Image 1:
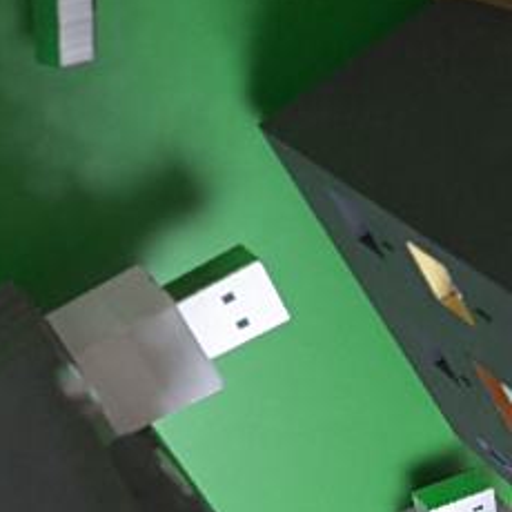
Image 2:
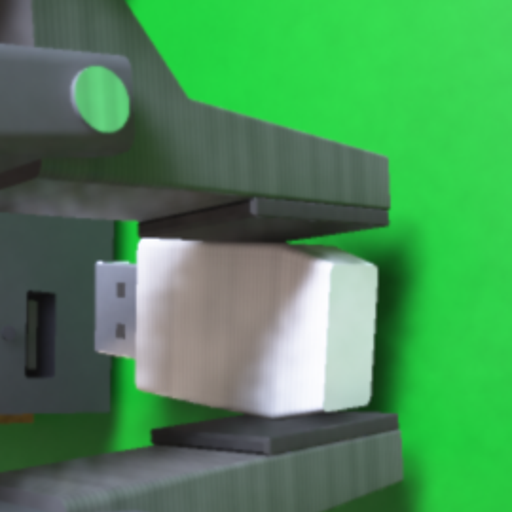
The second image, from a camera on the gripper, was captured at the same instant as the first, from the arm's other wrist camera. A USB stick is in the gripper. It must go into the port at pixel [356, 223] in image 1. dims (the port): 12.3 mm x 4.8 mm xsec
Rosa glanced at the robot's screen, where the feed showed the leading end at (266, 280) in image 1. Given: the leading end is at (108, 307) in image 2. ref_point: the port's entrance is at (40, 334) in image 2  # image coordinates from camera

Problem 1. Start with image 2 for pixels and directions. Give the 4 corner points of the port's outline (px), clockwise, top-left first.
(26, 290), (56, 293), (54, 378), (24, 378)
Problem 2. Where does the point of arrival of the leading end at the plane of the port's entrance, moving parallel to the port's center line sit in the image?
(58, 310)
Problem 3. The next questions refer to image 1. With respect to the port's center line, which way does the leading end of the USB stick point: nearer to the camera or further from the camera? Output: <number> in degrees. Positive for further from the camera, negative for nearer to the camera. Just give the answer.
5
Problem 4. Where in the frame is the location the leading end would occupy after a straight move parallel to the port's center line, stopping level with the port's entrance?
(349, 228)
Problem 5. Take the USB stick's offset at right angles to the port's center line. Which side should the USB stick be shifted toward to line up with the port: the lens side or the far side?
the lens side
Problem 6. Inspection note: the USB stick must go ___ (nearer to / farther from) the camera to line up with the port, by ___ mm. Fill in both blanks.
Nearer to, 5 mm
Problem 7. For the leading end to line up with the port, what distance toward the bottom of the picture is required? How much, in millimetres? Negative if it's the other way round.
0
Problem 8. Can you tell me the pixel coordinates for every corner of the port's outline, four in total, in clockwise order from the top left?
(324, 184), (353, 205), (387, 262), (358, 240)
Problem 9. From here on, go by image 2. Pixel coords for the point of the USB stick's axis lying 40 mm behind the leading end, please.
(342, 336)
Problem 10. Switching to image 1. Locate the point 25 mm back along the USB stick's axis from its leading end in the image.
(99, 367)
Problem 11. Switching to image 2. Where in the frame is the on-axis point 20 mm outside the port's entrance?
(129, 331)
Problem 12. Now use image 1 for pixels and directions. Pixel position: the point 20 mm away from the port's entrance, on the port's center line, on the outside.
(211, 313)
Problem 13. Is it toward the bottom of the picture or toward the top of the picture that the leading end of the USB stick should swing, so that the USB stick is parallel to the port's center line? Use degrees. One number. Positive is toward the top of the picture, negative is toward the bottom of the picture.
4
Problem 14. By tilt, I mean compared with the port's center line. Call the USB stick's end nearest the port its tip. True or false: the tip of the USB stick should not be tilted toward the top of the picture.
False
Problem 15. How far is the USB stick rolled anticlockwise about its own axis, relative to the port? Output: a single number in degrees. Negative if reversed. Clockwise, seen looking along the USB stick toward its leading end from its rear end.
6
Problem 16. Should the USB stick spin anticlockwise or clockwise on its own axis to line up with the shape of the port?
clockwise
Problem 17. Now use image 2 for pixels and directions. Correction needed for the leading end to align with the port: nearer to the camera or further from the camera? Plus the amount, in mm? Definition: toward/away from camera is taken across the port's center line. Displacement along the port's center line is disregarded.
nearer, 3 mm
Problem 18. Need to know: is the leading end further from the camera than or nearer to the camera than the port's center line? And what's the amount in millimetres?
further, 3 mm
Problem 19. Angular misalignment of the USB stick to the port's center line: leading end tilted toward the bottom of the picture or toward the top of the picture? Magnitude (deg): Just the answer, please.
up, 7 degrees
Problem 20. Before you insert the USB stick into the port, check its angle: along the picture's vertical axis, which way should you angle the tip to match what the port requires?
Down
